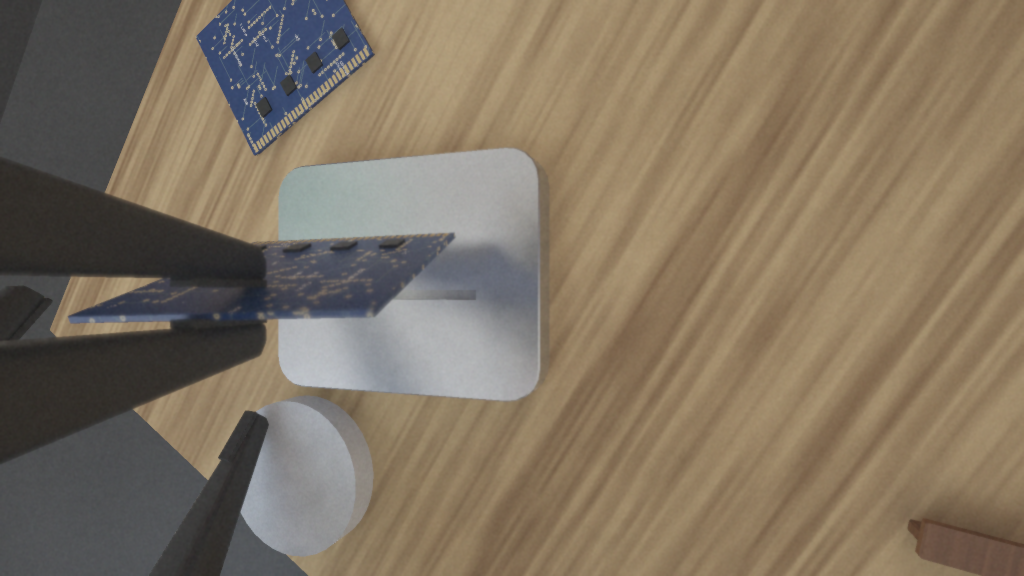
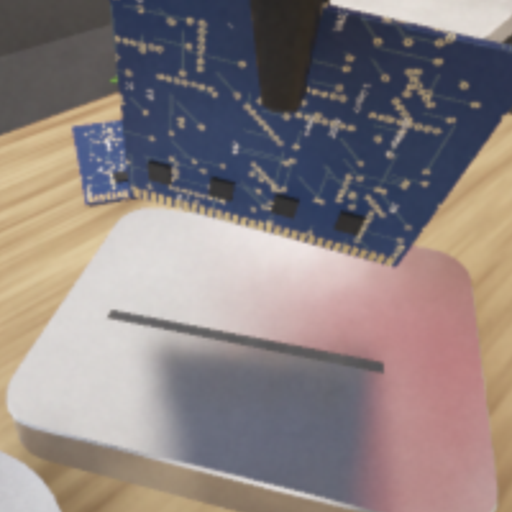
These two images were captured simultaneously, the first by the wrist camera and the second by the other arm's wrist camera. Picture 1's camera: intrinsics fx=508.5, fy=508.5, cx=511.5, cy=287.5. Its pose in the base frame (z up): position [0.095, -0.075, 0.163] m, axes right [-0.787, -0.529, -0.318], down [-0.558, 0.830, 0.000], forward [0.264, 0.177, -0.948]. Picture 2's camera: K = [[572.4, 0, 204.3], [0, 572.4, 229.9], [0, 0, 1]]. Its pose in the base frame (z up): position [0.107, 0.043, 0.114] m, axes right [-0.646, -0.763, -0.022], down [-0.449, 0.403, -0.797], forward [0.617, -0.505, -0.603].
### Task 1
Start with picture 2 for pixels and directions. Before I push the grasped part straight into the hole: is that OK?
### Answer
No. Swing the grasped part's rear end 5.9° to the left and 20.8° further from the camera, pivoting on its leading end. Shift the grasped part 4.2 mm to the left and 16.3 mm nearer to the camera. Then guide it straight in.
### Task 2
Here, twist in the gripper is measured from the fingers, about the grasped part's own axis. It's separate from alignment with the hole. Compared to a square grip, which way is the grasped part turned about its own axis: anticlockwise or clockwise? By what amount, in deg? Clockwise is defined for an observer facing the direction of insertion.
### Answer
anticlockwise, 1.7°
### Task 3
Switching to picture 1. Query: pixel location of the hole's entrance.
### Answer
[386, 294]
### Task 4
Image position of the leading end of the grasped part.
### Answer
[352, 239]
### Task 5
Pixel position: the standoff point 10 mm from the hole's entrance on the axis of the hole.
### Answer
[369, 294]
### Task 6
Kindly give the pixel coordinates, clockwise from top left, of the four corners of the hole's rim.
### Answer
[307, 289], [475, 289], [475, 299], [307, 298]
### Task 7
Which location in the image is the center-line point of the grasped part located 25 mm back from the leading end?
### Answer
[310, 263]
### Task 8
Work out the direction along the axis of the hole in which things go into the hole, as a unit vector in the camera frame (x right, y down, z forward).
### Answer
[0.32, 0.00, 0.95]
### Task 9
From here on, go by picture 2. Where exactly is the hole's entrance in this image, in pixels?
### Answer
[238, 339]
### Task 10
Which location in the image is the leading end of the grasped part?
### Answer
[260, 228]
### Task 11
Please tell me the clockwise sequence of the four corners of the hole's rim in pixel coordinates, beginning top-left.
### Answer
[111, 309], [384, 362], [383, 373], [106, 318]
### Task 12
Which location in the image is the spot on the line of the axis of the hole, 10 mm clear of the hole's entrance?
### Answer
[239, 308]
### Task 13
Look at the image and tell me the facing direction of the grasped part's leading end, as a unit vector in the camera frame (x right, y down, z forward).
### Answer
[-0.05, 0.52, 0.85]
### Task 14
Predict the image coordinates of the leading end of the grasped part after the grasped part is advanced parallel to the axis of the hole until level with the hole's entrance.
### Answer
[257, 292]
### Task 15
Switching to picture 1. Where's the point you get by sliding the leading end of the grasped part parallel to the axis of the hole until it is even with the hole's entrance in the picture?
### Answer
[388, 245]
